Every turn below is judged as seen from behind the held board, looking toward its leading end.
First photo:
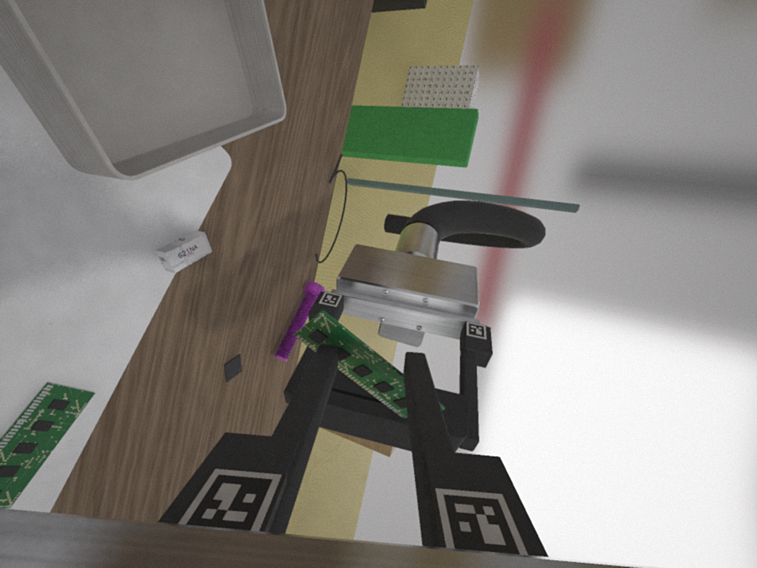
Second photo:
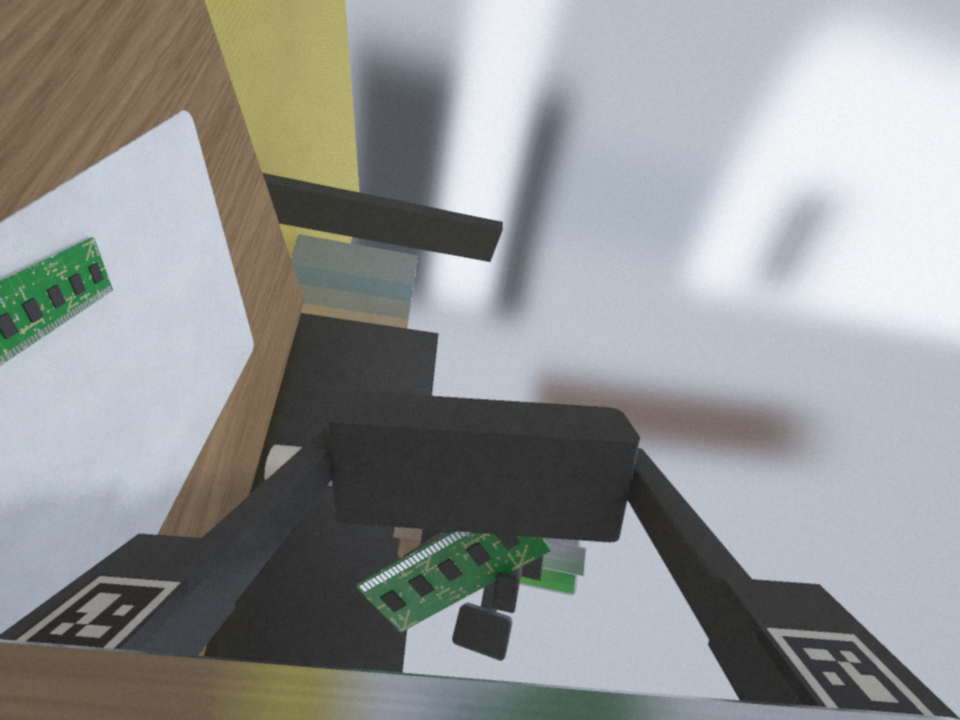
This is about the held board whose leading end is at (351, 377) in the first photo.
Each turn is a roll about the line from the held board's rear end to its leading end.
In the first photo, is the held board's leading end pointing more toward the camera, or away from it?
Away

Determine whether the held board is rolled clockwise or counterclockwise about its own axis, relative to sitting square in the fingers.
Clockwise
